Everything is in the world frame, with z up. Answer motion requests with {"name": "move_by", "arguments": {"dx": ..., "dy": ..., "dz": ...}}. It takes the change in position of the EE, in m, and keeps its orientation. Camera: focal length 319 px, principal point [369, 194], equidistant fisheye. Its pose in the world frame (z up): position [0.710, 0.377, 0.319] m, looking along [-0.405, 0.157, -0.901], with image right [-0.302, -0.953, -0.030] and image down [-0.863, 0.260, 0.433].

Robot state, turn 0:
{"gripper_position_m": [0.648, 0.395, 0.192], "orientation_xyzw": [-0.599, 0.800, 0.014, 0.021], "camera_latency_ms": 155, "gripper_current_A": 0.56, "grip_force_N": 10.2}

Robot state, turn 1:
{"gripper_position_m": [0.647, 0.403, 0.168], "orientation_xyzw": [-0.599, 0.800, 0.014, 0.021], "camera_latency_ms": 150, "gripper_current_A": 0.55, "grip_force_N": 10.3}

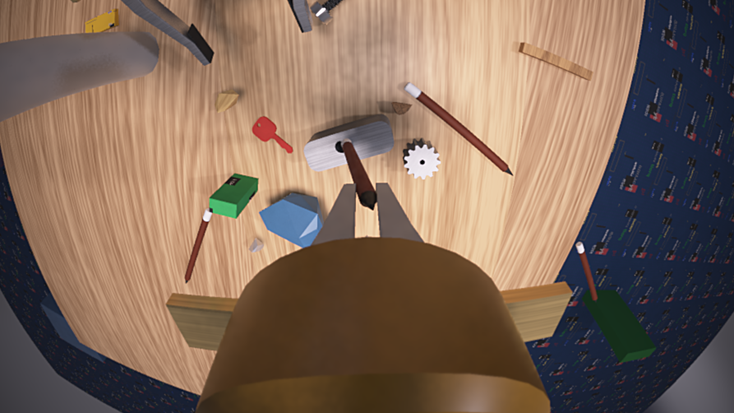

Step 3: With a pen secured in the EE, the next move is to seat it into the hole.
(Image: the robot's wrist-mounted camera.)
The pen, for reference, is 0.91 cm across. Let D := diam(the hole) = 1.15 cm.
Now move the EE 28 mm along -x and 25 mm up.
{"name": "move_by", "arguments": {"dx": -0.028, "dy": 0.000, "dz": 0.025}}

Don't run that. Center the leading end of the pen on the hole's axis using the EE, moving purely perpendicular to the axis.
{"name": "move_by", "arguments": {"dx": -0.002, "dy": 0.005, "dz": 0.000}}

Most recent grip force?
10.3 N

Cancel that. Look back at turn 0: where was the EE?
[0.648, 0.395, 0.192]
